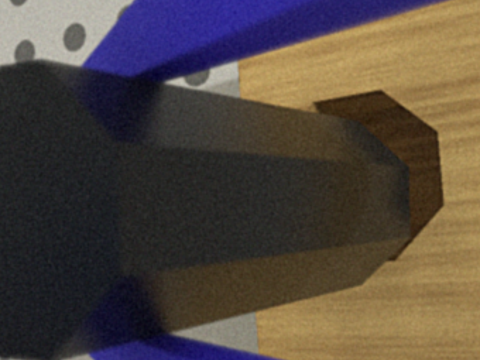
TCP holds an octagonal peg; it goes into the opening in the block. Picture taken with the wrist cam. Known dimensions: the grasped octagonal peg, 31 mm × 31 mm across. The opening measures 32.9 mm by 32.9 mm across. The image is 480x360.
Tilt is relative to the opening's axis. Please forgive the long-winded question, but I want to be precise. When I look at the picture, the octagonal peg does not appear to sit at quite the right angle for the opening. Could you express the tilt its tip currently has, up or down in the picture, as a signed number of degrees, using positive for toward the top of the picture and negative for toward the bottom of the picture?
+3°
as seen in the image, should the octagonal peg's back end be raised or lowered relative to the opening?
it should be raised.
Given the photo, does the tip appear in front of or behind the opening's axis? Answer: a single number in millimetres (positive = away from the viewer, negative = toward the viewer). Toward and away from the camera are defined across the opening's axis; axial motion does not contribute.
2.5
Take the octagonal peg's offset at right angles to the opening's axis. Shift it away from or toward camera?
Toward
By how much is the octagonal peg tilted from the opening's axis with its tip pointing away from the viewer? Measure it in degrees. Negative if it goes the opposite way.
1
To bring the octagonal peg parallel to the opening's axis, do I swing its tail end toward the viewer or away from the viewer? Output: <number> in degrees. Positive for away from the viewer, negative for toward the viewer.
1
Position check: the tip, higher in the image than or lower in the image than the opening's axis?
Lower
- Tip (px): (326, 204)
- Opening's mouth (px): (352, 179)
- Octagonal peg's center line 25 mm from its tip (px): (272, 205)
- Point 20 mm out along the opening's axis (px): (313, 172)
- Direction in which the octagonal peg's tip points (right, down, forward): [0.60, -0.03, 0.80]
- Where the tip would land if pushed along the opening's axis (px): (336, 205)
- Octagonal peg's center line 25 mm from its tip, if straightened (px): (272, 198)
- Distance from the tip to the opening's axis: 6.0 mm
